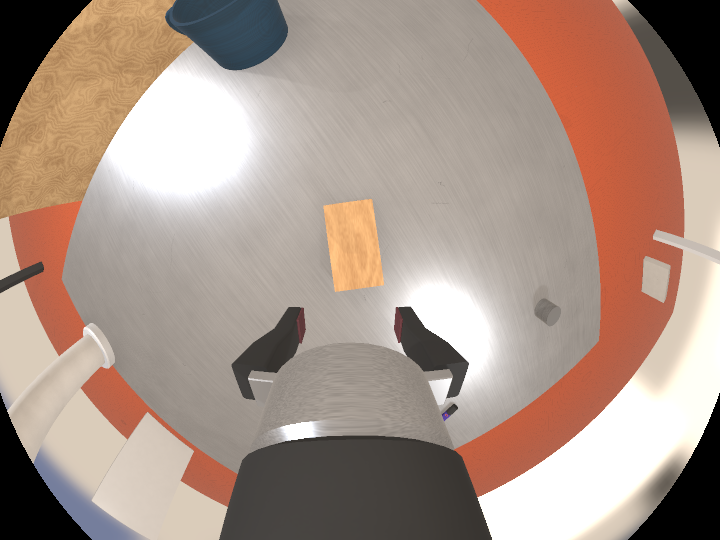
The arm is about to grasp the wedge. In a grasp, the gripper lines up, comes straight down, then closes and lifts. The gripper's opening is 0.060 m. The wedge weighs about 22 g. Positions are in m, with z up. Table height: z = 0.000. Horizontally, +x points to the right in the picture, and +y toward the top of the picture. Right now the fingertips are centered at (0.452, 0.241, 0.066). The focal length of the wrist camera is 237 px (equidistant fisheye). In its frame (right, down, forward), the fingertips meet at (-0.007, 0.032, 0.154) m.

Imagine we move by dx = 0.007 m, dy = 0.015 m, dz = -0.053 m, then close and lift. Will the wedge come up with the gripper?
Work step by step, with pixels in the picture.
Open fingertips: (321, 272) and (392, 272)
Their height above the table: 0.014 m
Way in: clear.
The fingers overlap it by 0.008 m from their tips.
Width at the pads: 0.043 m
Once gripped, the pads press on it about 10° from head-on.
Weight: about 22 g
Center of mass: (354, 253), 0.015 m horizontally from the middle of where it's gripped
The pads can hold that.
Answer: Yes.
